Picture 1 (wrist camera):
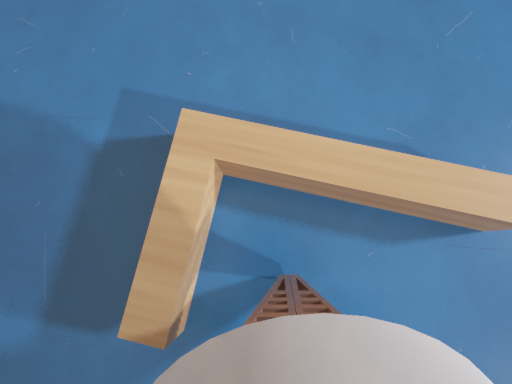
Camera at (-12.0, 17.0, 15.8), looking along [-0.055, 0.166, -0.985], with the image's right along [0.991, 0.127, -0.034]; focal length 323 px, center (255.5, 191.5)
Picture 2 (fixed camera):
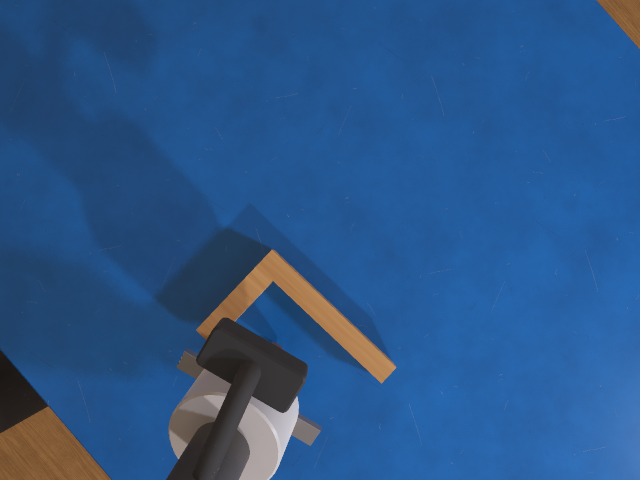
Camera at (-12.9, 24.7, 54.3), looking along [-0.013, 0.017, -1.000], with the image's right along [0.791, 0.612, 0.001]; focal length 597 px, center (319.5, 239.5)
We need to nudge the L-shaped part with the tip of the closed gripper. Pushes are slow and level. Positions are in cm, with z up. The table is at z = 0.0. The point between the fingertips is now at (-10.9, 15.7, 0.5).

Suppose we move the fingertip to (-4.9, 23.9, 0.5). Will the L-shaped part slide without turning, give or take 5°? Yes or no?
No
